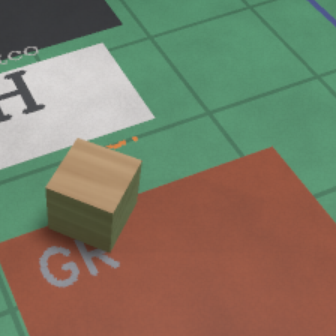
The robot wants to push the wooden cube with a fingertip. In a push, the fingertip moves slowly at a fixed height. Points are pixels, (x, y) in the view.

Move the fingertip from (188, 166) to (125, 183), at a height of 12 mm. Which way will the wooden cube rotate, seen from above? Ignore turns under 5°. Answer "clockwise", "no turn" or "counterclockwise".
no turn

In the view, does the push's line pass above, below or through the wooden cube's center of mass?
Through it

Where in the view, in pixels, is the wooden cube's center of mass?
(93, 195)

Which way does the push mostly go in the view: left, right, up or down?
left
